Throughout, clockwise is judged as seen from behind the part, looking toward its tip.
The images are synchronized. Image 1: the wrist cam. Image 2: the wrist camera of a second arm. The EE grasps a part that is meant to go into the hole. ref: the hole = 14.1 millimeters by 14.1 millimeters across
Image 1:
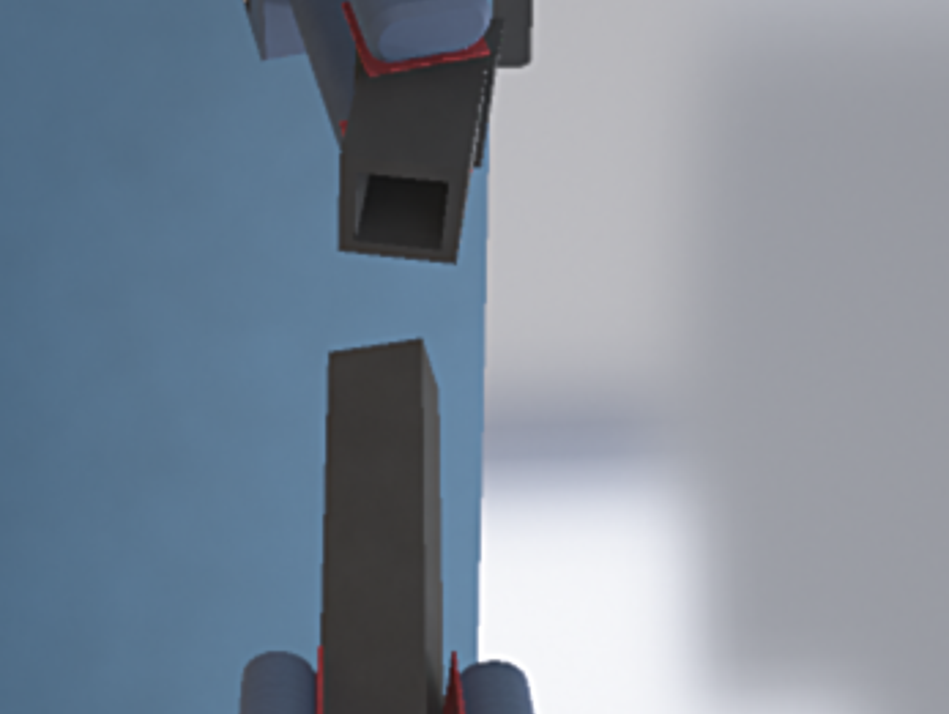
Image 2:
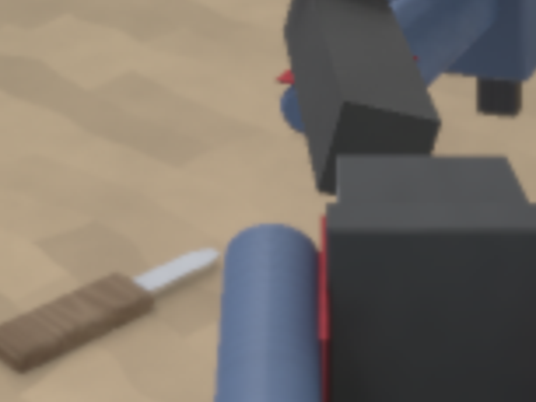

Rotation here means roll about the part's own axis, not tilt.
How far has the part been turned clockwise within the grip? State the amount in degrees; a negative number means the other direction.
-17
